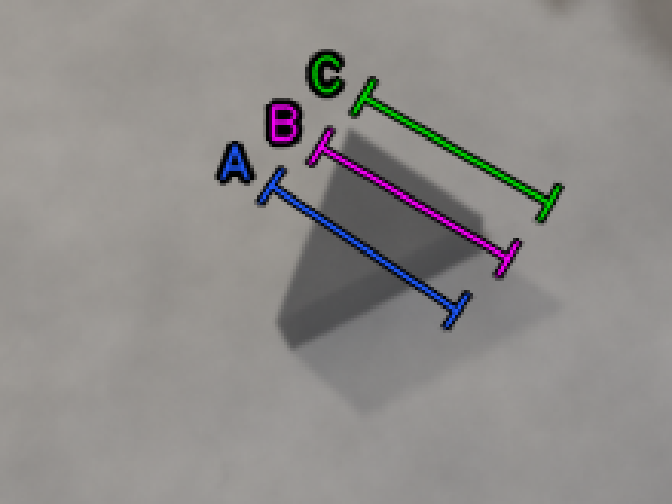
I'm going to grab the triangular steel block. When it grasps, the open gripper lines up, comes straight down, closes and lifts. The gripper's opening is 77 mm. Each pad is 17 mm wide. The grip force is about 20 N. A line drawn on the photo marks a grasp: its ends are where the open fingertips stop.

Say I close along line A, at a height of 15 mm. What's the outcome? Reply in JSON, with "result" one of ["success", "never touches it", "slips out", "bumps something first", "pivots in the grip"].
{"result": "success"}
